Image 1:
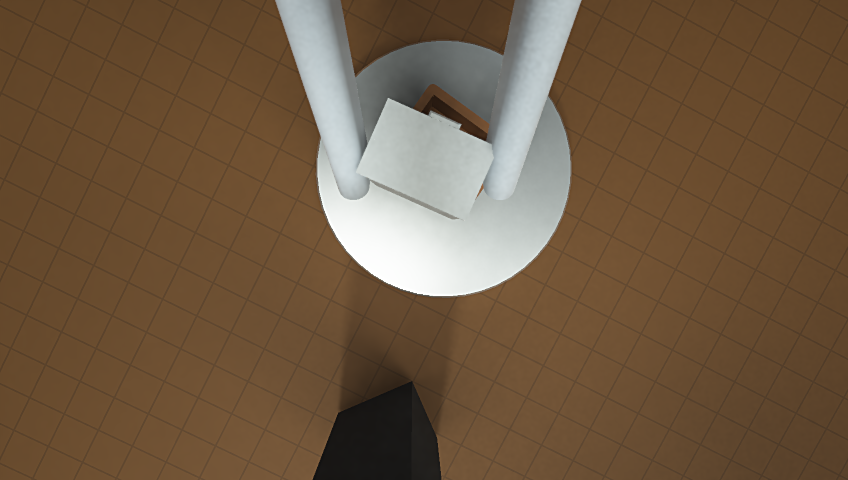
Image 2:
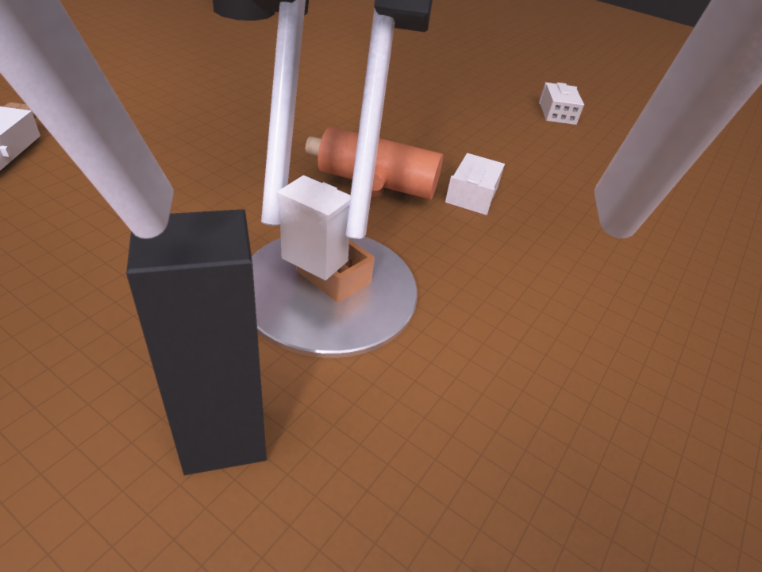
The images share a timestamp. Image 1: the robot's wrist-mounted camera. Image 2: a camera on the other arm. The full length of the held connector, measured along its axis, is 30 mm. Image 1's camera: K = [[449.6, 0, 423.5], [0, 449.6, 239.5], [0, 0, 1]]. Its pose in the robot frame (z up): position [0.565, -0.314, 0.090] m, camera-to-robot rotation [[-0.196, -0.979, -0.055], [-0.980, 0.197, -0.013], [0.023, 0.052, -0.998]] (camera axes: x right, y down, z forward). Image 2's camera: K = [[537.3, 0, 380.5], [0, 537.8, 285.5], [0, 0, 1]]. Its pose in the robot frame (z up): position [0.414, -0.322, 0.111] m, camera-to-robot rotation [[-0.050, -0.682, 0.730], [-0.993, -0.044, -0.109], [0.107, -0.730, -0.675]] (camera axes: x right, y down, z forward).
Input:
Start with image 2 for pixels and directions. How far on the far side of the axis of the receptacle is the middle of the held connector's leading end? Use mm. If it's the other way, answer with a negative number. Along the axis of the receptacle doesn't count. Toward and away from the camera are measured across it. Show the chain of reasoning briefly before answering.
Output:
Leading end at [315, 260], receptacle at [335, 251]
Gap along the axis ≈ 0.5 mm
Pushed straight in, it lands at [314, 261]
Its miss has a component of 11.0 px nearer to the camera
Scale that way ≈ 1.63 px/mm
Offset = 11.0 / 1.63 = 6.7 mm
=> -6.7
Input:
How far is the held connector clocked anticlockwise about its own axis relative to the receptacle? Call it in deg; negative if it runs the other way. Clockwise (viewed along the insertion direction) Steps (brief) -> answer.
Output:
Across its leading end, its midline runs from [293, 249] to [337, 271]
Matched to the receptacle, that would run from [297, 247] to [333, 273]
So it's rolled about 11° anticlockwise
=> 11
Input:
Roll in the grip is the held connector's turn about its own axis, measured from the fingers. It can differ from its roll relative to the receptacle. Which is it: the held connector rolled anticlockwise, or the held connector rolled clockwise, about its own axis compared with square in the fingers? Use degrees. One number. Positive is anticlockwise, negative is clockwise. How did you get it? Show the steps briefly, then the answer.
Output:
Across its leading end, its midline runs from [293, 249] to [337, 271]
Square in the fingers, that would run from [288, 256] to [341, 264]
So it's rolled about 24° clockwise
=> -24
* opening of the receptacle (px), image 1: [451, 144]
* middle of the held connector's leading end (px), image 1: [426, 176]
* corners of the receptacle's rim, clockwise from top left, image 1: [433, 94], [503, 145], [468, 194], [398, 144]
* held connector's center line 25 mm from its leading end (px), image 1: [426, 163]
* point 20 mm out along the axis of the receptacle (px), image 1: [459, 129]
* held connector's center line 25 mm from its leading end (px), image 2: [315, 205]
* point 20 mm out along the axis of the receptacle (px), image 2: [337, 209]
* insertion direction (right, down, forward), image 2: [-0.11, 0.73, 0.67]
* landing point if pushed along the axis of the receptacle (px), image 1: [426, 176]
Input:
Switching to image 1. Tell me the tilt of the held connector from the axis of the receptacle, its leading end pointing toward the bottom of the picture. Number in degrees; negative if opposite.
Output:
1
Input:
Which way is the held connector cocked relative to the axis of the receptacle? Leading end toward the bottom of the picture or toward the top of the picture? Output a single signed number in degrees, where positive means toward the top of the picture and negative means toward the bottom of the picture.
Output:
-1
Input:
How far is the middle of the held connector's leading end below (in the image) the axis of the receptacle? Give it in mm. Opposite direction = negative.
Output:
8.1
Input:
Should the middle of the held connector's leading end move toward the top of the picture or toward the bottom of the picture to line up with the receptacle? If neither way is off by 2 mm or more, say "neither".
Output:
up
